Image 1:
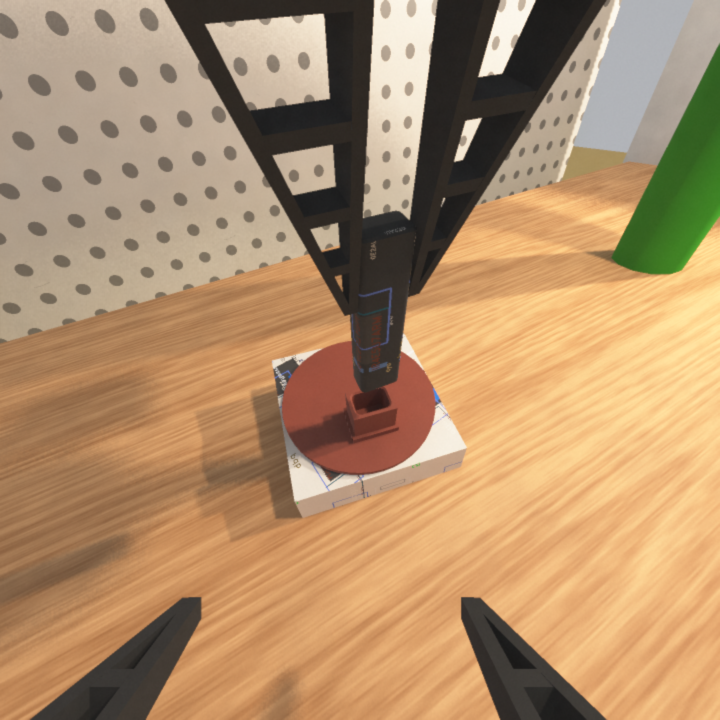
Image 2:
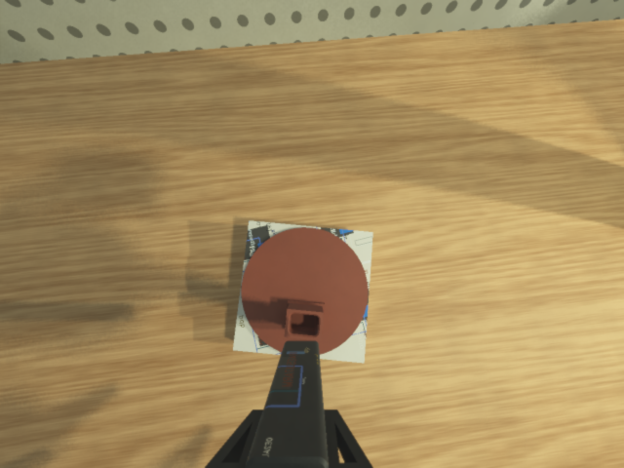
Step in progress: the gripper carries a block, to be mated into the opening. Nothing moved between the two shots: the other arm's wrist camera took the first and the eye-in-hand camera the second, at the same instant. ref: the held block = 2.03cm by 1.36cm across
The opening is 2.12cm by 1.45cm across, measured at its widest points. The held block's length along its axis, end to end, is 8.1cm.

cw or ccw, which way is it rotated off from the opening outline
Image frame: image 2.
ccw
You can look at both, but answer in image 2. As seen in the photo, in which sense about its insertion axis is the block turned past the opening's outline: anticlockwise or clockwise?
anticlockwise
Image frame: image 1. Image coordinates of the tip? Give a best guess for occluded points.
[375, 377]
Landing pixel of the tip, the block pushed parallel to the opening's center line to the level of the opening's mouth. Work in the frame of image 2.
[303, 334]
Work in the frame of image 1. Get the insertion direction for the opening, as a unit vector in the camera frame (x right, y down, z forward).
[0.04, 0.63, 0.78]
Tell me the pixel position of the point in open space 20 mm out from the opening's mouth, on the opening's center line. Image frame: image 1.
[370, 381]
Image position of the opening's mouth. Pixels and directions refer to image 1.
[370, 400]
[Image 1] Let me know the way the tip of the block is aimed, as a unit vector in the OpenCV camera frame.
[0.04, 0.63, 0.78]
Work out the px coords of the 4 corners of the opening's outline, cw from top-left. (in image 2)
[290, 313], [319, 316], [317, 336], [288, 333]
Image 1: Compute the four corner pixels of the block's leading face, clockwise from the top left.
[354, 374], [387, 363], [397, 380], [363, 393]
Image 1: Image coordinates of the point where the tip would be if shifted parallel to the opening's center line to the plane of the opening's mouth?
[374, 409]
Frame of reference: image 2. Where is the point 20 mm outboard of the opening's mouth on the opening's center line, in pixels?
[302, 333]
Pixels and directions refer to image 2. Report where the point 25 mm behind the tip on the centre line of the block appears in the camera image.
[299, 373]
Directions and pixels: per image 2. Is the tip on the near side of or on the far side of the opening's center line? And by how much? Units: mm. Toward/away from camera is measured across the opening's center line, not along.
far side, 6.6 mm
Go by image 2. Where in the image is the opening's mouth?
[303, 324]
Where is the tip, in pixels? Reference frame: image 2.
[301, 352]
